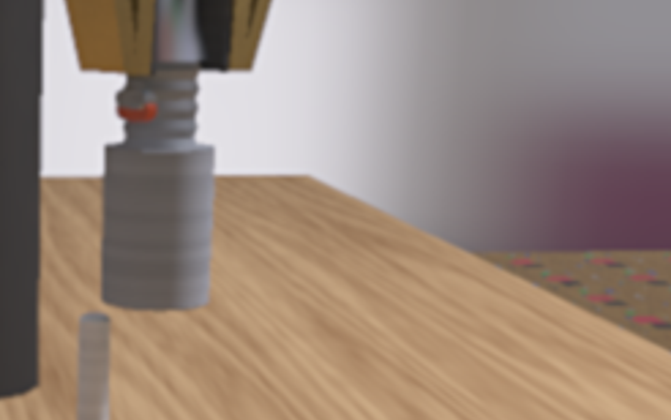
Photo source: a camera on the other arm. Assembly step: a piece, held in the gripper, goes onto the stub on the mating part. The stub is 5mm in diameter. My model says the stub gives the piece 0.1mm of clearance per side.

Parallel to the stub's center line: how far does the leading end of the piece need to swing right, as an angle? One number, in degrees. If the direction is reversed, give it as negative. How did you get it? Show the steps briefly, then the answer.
Leading end at [154, 301]
30 mm back along its center line: [160, 101]
If it were straight, that would be at [161, 102]
The difference has a component of 0.7 px left
At about 6.76 px/mm, that's 0.7 / 6.76 = 0.1 mm
Its back end leans asin(0.1 / 30) = 0° that way
Final answer: 0
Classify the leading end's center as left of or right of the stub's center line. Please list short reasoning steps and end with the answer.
Leading end at [154, 301], stub at [94, 315]
Gap along the axis ≈ 1.8 mm
Pushed straight on, it lands at [153, 312]
Its miss has a component of 58.8 px right
Scale that way ≈ 6.46 px/mm
Offset = 58.8 / 6.46 = 9.1 mm
Final answer: right
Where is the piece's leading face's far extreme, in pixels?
[153, 291]
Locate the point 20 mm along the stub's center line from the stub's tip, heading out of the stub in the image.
[98, 184]
